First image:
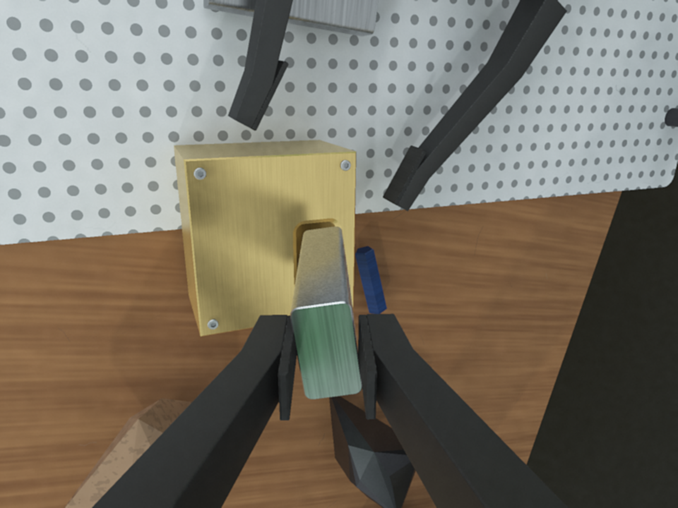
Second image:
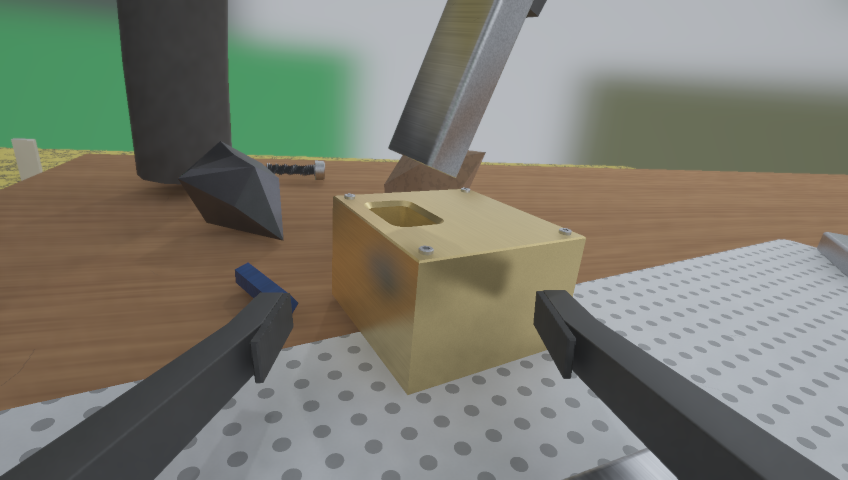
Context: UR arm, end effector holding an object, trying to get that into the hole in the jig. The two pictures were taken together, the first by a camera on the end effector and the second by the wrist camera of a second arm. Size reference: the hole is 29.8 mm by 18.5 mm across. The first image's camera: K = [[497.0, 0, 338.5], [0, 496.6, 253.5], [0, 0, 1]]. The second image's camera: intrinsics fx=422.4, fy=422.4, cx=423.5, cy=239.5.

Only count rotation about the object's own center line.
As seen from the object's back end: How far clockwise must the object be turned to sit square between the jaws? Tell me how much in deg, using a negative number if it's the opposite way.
8
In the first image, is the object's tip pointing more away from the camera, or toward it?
away
